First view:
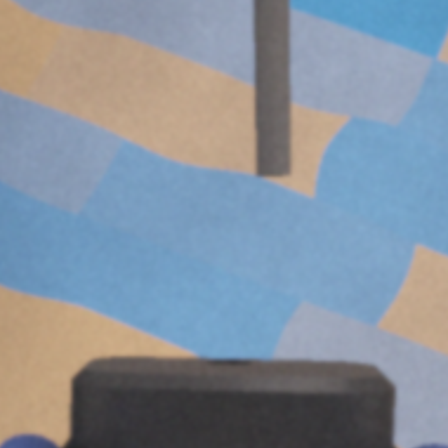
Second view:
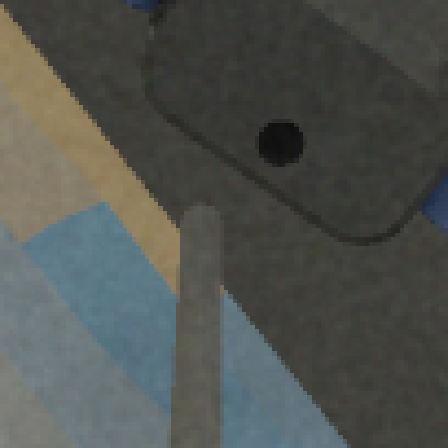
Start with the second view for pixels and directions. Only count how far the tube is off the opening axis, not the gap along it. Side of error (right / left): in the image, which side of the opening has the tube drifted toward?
Left
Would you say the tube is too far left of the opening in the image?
Yes
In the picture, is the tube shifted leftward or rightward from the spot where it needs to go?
It's shifted leftward.
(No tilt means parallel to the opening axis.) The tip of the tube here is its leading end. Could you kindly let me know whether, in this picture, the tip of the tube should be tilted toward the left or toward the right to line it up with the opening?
The tip should be tilted toward the right.
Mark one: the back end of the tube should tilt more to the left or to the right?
left
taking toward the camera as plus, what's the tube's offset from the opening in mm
-4 mm
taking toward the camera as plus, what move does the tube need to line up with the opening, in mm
+4 mm
